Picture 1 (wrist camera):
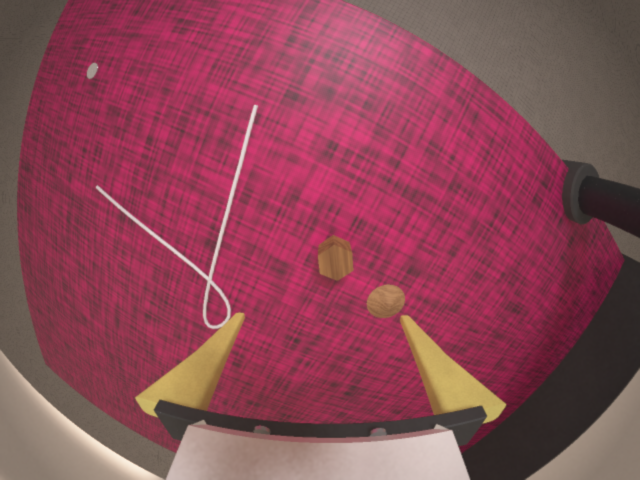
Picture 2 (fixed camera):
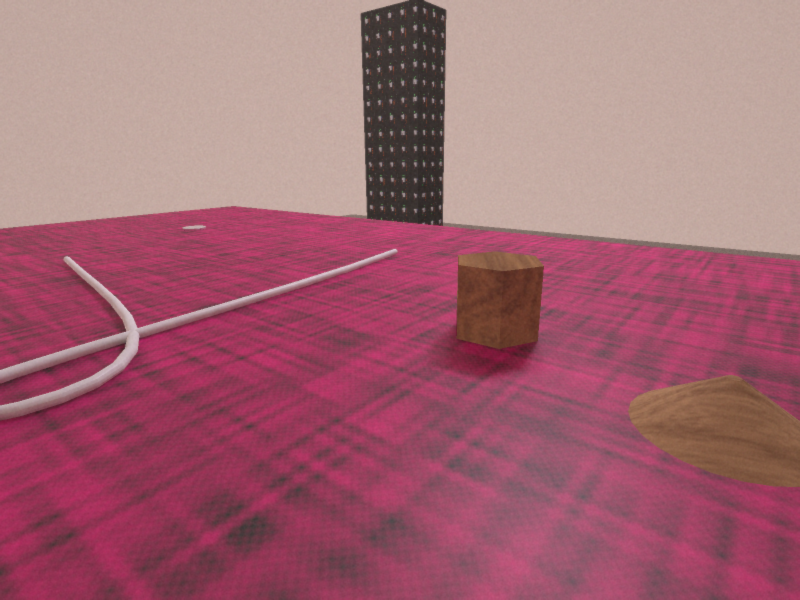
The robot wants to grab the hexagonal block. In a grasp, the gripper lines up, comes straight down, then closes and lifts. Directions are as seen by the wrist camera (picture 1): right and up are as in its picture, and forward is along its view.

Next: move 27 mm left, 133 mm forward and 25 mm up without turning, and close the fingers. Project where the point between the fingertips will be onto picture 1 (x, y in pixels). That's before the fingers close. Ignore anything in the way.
(294, 257)

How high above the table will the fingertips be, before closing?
16 mm

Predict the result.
A finger hits the hexagonal block on the way in.
